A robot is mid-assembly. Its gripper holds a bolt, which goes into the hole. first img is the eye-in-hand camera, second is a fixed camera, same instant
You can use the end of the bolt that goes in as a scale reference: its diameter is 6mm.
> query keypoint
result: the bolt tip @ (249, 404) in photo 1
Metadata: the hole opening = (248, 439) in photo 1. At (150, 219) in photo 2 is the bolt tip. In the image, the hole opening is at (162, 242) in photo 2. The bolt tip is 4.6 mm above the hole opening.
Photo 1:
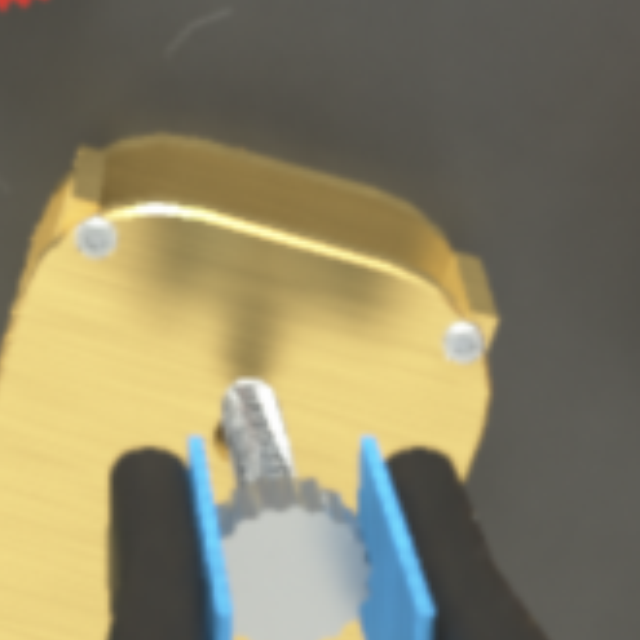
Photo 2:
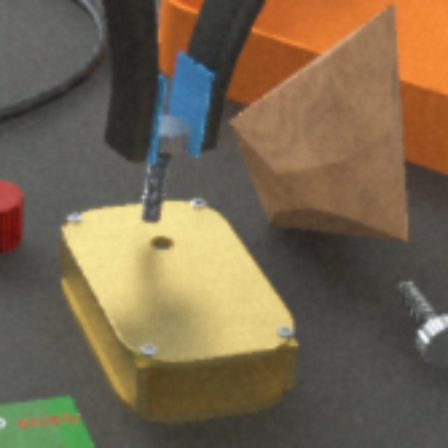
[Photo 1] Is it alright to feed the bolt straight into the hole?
Not yet. Swing the bolt's rear end 6° left, pivoting on its leading end. Shift the bolt 6.6 mm away from the camera. Then slide it straight in.
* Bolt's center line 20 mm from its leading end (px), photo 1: (273, 512)
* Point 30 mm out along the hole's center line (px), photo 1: (253, 608)
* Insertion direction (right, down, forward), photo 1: [0.10, -0.27, 0.96]
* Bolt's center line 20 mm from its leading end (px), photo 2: (160, 158)
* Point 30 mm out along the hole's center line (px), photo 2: (168, 152)
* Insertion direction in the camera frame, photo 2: [-0.03, 0.86, 0.51]
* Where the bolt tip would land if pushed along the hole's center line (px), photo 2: (149, 232)
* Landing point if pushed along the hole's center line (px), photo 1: (248, 382)
